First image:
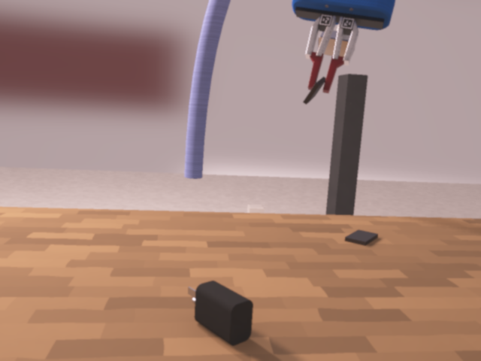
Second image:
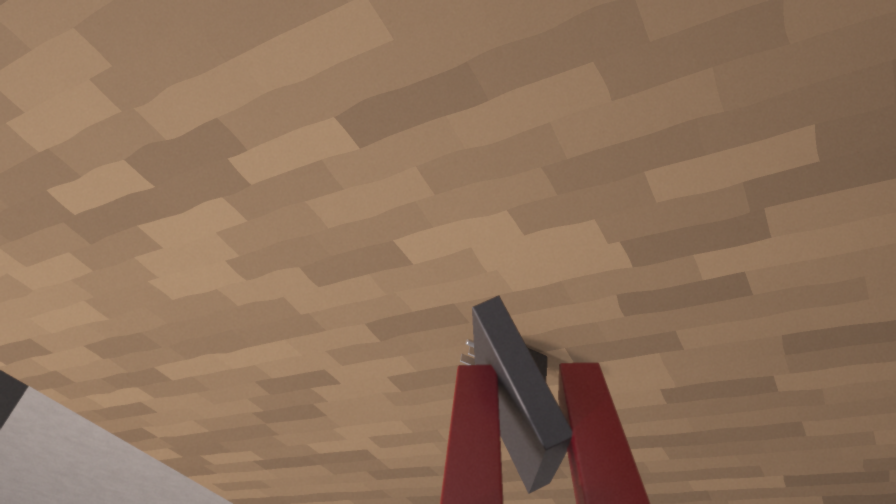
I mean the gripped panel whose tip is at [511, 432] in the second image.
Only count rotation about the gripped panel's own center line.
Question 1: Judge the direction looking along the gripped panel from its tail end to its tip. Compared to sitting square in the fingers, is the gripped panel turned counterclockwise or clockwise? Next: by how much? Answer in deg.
counterclockwise, 24 degrees
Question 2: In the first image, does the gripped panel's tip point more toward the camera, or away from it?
toward
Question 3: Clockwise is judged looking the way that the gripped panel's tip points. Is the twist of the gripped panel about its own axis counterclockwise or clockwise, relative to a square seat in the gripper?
counterclockwise
